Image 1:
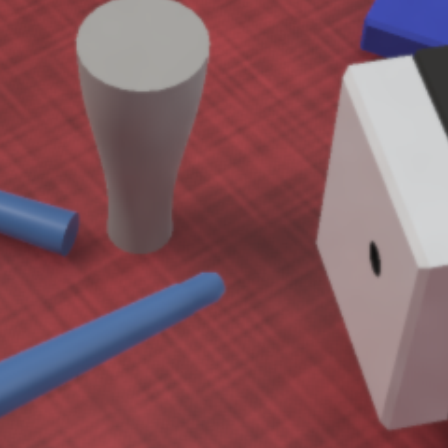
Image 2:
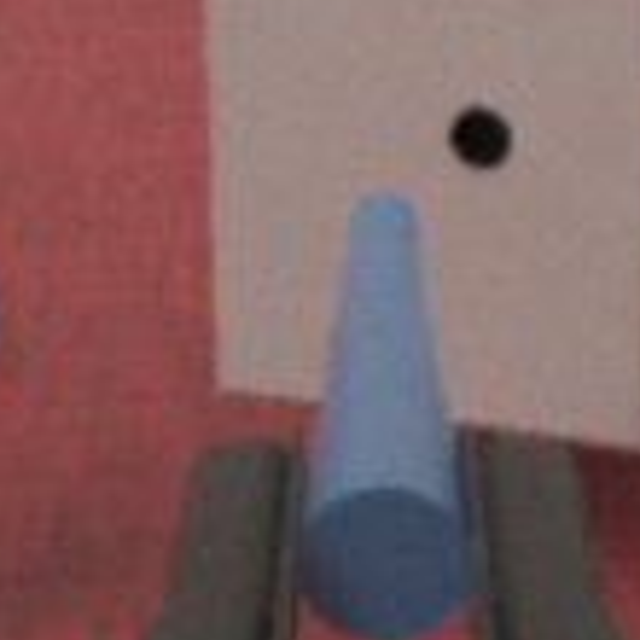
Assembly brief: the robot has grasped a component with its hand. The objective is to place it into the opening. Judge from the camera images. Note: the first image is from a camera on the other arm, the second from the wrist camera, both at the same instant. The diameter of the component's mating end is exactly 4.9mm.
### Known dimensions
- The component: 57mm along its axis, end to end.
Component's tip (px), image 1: (218, 282)
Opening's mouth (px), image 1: (374, 258)
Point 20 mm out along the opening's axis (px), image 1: (248, 281)
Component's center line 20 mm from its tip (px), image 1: (105, 337)
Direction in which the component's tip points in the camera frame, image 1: [0.86, -0.42, 0.29]
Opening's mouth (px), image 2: (480, 138)
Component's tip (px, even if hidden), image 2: (383, 216)
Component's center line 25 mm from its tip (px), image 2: (383, 336)
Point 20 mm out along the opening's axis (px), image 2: (400, 213)
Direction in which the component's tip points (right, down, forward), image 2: [0.01, -0.33, 0.94]
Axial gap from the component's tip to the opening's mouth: 24.7 mm
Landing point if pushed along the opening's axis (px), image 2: (484, 123)
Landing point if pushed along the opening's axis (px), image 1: (376, 255)
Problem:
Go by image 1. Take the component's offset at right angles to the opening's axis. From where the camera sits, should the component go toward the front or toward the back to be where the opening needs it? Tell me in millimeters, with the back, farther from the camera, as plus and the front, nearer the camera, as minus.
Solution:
+1.3 mm
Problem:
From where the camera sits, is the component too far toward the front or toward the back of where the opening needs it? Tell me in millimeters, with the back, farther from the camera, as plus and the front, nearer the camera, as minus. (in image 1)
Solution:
-1.3 mm
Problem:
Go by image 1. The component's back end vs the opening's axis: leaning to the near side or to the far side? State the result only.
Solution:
Near side
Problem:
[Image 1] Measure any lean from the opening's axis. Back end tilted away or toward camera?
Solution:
toward
